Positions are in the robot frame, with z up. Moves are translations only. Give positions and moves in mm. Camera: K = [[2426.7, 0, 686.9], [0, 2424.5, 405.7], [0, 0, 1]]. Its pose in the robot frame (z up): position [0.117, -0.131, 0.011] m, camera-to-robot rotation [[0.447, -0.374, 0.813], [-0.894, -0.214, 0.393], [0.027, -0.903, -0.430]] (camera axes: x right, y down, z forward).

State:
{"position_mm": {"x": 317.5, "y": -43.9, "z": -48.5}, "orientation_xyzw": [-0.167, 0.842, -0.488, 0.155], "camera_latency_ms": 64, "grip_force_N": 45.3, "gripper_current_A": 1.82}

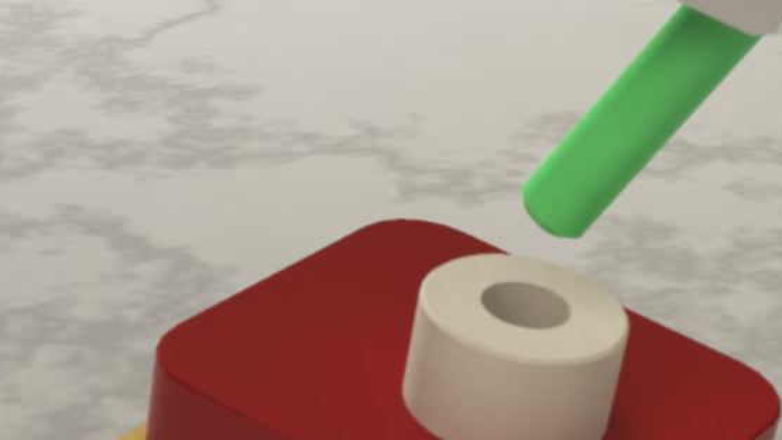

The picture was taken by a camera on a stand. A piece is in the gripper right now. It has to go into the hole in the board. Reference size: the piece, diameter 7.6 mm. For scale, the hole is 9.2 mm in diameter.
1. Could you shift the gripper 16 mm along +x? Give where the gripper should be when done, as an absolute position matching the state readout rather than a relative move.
{"x": 333.5, "y": -43.9, "z": -48.5}
